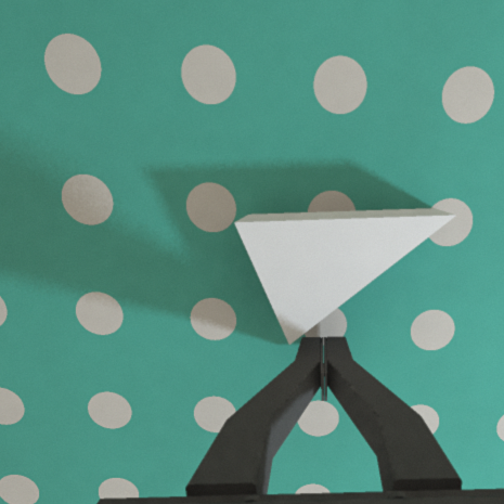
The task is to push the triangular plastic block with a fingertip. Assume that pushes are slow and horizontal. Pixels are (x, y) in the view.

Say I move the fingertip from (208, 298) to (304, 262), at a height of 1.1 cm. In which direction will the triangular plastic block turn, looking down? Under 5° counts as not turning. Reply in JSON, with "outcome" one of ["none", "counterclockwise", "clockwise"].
{"outcome": "none"}
